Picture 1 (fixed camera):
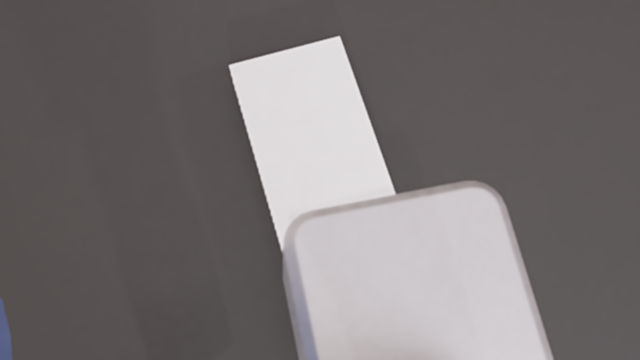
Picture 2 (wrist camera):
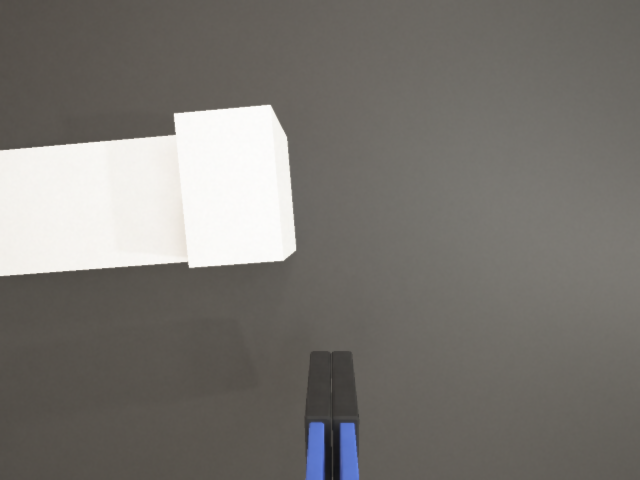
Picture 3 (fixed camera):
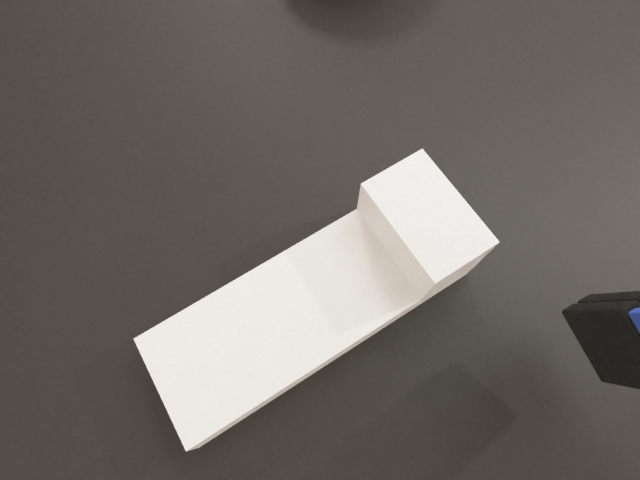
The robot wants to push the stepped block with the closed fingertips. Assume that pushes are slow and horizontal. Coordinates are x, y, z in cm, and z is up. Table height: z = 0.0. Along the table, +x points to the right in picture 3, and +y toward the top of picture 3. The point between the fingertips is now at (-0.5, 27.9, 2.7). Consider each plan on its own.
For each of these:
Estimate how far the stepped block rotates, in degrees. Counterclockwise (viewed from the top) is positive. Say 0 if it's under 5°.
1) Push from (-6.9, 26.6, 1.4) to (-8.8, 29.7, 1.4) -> 0
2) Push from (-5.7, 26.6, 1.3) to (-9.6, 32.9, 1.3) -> 41
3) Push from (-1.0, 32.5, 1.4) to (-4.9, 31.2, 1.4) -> 0
